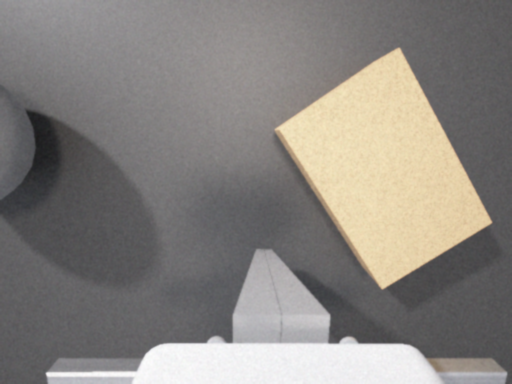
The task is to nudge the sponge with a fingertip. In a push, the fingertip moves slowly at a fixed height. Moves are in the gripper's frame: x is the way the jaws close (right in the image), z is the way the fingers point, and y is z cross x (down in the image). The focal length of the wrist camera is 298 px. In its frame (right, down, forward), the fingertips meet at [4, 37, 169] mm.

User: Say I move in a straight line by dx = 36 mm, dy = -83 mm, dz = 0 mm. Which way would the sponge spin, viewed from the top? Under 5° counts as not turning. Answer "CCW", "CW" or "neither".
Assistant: CW
